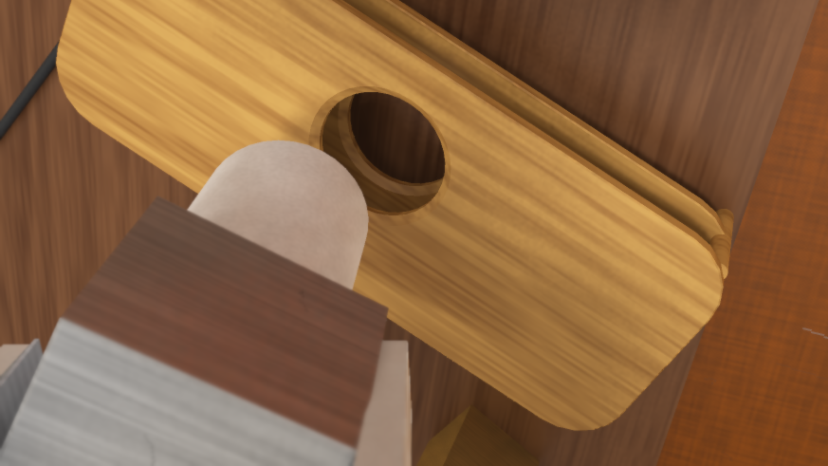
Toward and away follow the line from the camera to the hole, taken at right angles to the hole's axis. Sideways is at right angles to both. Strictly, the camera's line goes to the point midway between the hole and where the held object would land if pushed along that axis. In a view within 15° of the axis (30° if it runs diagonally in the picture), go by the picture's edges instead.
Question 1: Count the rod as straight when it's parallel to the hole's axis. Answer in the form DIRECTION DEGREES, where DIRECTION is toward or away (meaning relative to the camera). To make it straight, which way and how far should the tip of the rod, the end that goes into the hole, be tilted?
toward 13
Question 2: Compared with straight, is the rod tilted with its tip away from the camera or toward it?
It's tilted with its tip away from the camera.
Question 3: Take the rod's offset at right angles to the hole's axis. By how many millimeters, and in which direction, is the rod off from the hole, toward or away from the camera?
5.8 mm toward the camera
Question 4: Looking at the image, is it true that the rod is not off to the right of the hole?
Yes
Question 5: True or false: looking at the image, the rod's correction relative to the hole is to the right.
True
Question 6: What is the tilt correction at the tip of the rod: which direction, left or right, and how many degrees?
Right, 10°
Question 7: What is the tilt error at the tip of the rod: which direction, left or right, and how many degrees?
Left, 10°
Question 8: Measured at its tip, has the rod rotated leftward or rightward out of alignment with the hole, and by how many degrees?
Leftward, 10°
